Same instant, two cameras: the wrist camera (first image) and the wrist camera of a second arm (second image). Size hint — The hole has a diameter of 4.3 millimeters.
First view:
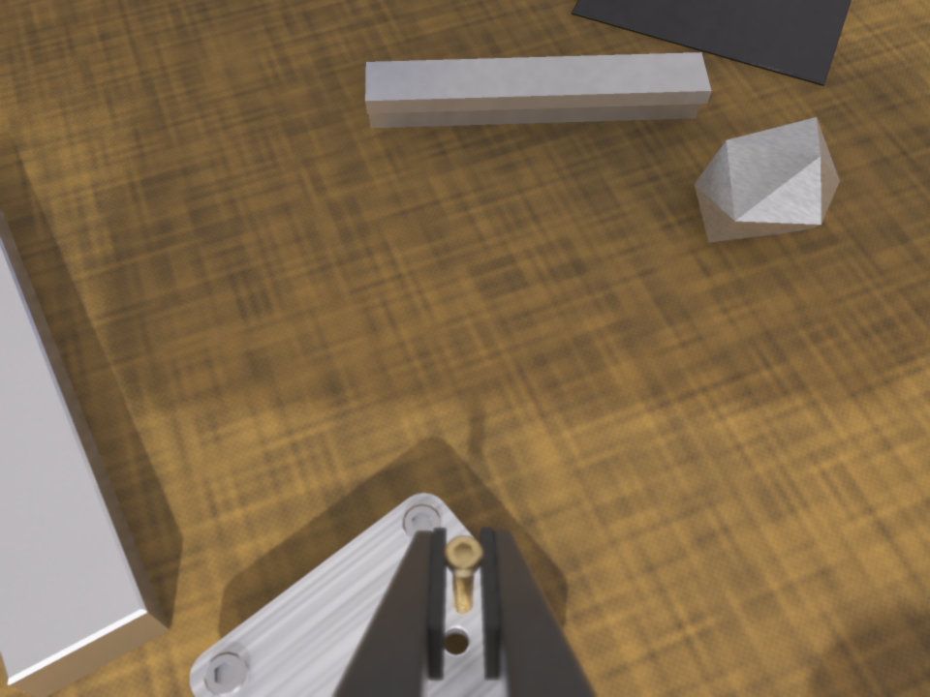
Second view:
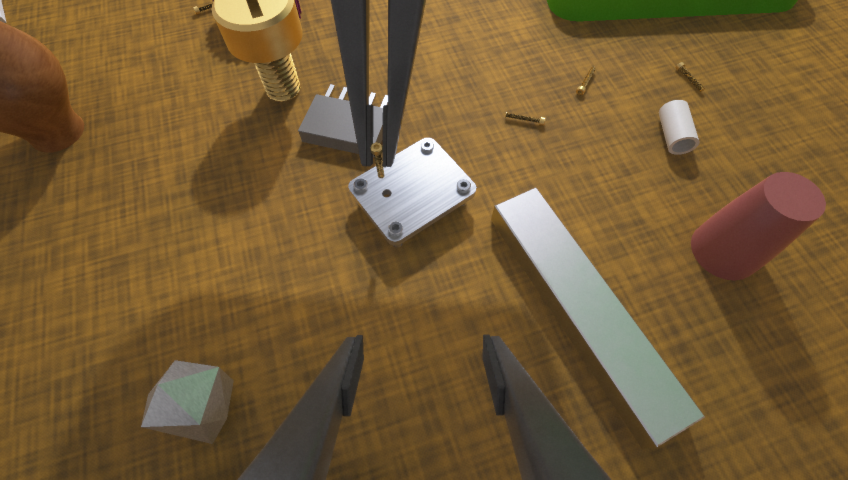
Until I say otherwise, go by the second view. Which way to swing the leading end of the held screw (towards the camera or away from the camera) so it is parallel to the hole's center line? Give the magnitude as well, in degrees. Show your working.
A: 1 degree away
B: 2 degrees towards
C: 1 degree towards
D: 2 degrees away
If it were straight, the held screw would be seen about 35° from end-on
It's seen about 33° from end-on
Its top leans 35 - 33 = 2° towards the camera, so its leading end points away from the camera
So: B

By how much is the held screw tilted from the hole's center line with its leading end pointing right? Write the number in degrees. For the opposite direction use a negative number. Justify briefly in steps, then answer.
Leading end at [381, 175]
20 mm back along its center line: [376, 148]
If it were straight, that would be at [377, 146]
The difference has a component of 0.7 px left
At about 2.52 px/mm, that's 0.7 / 2.52 = 0.3 mm
Its top leans asin(0.3 / 20) = 1° that way, so its leading end points right
So: +1

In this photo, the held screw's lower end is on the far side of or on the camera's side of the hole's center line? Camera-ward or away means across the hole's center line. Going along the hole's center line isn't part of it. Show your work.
The second view: leading end at [381, 175], hole at [386, 193]
The first view: leading end at [462, 604], hole at [456, 641]
Let g be the gap along the axis, d the offset away from the second view's camera, and s the offset to the right in the second view
s ≈ -1.4 mm
In the second view it looks 7.7 mm out along the axis: 0.55 g + 0.84 d = 7.7
In the first view it looks 5.0 mm out along the axis: 0.21 g - 0.96 d - 0.17 s = 5.0
Solving: g = 16.2 mm, d = -1.4 mm
So: camera's side

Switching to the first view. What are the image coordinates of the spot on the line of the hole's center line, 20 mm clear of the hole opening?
[455, 609]

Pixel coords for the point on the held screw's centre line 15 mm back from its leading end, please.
[463, 569]

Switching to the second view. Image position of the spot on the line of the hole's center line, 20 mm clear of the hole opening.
[383, 167]

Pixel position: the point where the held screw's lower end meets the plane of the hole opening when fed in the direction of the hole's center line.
[384, 196]

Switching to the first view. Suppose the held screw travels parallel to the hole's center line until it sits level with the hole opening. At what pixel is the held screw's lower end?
[462, 630]

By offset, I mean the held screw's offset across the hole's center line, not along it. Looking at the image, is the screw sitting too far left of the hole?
No

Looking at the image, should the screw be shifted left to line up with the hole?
Yes
